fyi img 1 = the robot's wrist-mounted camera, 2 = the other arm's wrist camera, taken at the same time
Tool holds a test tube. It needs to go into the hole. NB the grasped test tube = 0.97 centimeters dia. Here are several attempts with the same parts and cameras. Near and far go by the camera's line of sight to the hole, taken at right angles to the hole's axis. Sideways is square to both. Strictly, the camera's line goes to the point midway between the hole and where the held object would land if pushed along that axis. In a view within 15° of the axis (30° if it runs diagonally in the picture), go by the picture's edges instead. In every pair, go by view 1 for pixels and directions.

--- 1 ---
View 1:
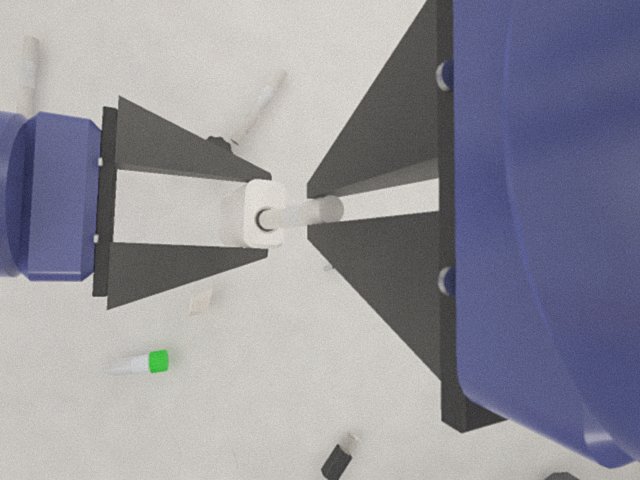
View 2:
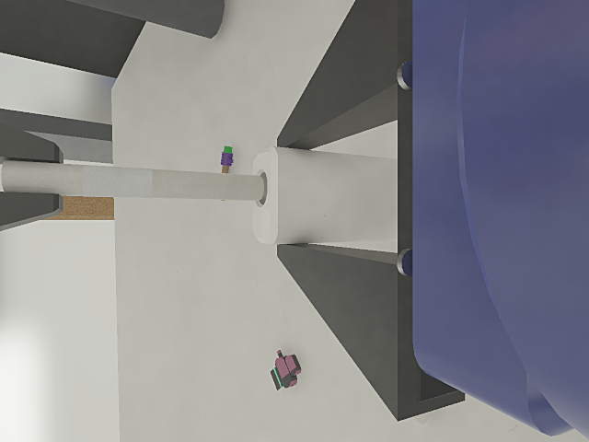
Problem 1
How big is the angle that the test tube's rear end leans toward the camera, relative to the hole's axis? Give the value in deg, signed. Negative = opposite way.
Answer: 0

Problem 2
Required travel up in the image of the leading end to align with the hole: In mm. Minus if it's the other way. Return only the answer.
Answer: 0

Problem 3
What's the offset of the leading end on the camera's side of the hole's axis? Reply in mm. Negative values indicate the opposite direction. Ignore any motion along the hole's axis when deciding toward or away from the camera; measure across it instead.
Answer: 0

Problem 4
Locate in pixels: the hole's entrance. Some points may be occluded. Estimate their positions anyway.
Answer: (267, 219)

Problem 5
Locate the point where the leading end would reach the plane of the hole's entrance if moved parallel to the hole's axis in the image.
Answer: (267, 219)

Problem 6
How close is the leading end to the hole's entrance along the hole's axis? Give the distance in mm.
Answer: 0 mm

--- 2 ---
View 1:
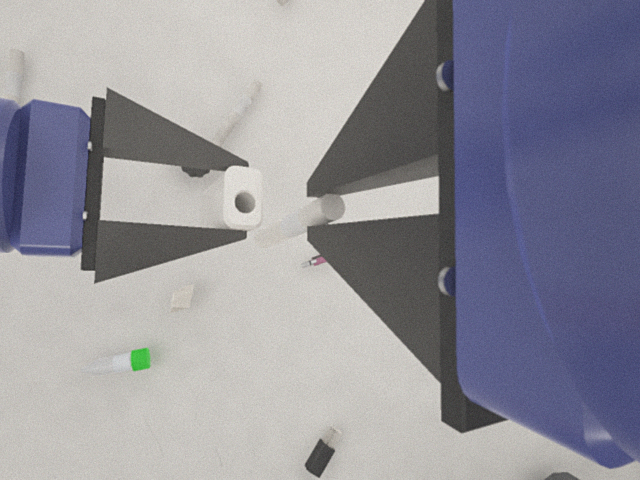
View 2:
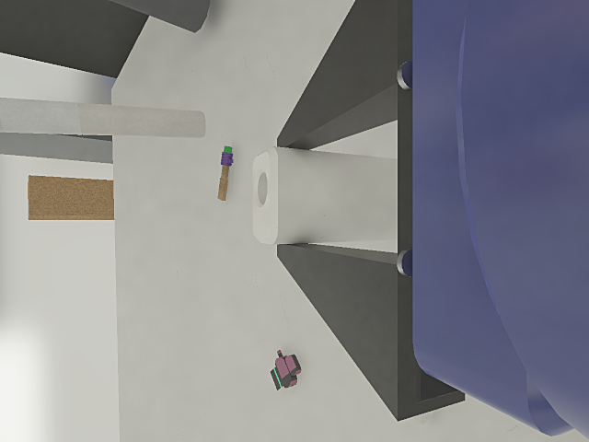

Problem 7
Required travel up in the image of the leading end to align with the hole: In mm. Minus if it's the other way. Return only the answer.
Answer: +22

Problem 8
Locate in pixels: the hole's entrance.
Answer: (245, 202)

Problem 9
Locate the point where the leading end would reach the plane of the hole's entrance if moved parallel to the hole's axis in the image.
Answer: (251, 242)

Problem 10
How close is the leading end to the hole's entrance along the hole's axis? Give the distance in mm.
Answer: 21 mm

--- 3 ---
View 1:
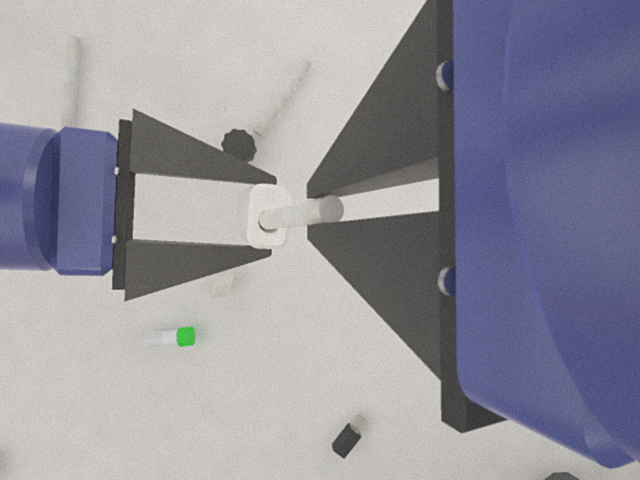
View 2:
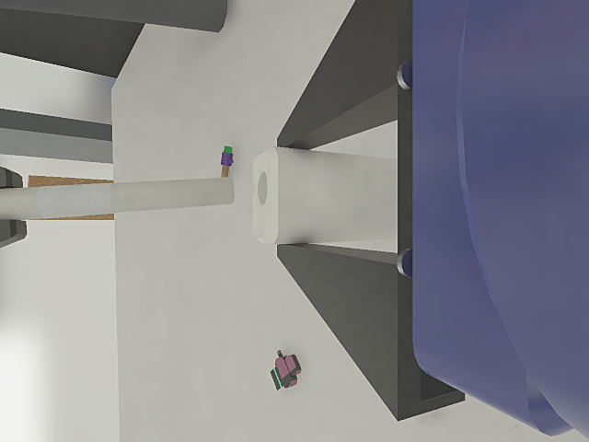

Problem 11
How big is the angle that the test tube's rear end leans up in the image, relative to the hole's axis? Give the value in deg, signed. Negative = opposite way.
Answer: +5

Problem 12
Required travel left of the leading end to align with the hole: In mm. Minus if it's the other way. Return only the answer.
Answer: -3

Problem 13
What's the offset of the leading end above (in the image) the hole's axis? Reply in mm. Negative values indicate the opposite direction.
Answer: +2

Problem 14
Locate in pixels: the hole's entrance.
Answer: (270, 222)

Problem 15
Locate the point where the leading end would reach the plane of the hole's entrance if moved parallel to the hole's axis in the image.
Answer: (264, 219)

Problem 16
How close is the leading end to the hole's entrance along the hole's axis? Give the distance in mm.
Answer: 12 mm

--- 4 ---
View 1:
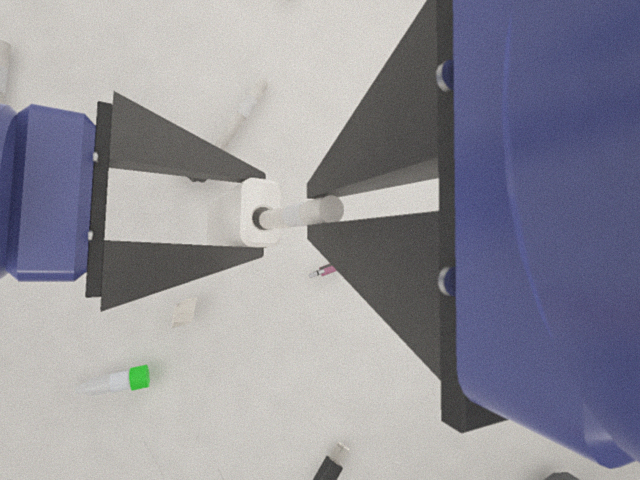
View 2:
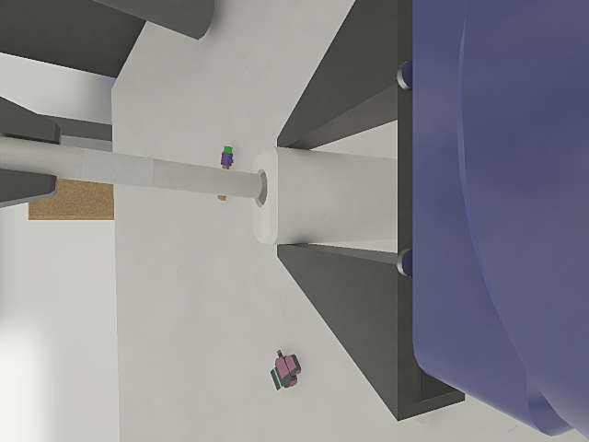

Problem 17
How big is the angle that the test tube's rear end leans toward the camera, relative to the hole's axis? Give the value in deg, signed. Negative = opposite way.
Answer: +6

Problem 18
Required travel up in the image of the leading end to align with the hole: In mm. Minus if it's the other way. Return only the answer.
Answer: +1

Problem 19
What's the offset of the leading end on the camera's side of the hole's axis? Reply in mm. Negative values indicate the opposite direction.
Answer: -1

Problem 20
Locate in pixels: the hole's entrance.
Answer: (264, 218)

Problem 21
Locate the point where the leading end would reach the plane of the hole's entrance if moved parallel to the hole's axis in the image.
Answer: (267, 220)

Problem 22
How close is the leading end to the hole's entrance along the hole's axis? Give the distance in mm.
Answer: 1 mm

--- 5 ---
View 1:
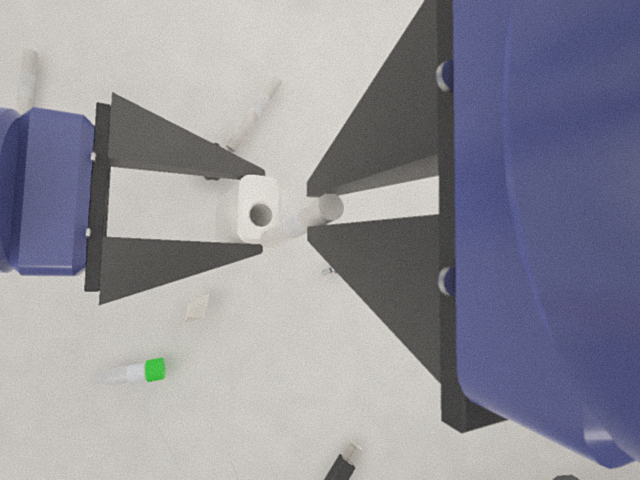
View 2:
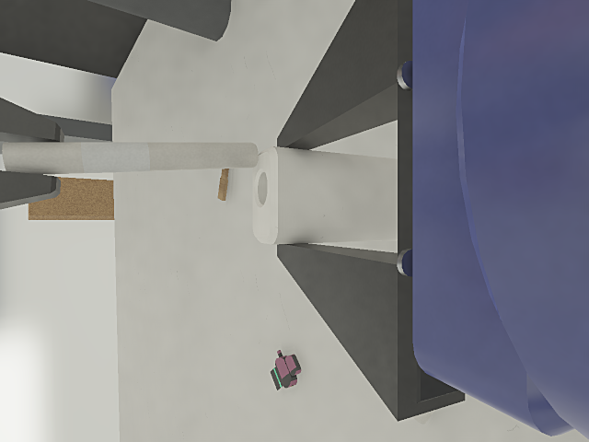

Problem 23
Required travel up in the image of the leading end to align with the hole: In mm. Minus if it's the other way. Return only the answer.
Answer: +14

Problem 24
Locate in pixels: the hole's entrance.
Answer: (261, 214)

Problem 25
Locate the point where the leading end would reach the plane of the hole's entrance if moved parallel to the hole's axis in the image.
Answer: (268, 240)

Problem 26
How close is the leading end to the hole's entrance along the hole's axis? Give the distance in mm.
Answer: 1 mm

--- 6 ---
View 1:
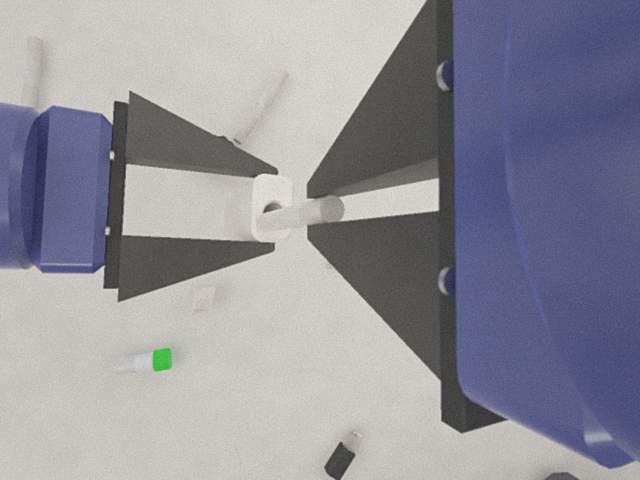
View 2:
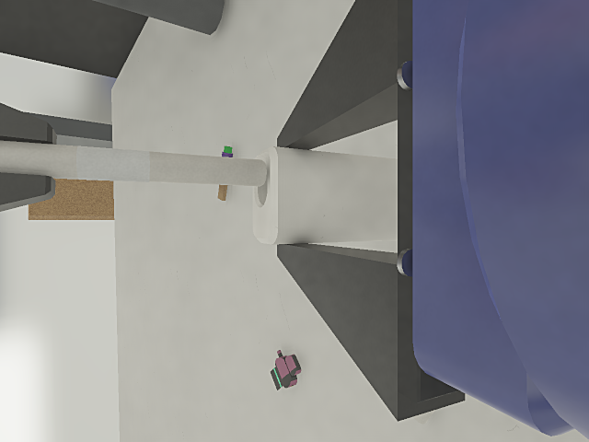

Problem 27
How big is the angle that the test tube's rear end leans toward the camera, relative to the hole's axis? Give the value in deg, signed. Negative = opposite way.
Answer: 0

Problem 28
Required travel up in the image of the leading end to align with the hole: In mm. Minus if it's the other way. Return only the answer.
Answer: +3

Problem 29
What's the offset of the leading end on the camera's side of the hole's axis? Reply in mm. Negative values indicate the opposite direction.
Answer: +7

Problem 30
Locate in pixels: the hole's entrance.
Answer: (274, 213)

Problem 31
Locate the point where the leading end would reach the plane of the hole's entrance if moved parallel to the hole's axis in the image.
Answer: (264, 222)

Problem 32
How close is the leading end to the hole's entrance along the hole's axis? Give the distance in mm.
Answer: 1 mm
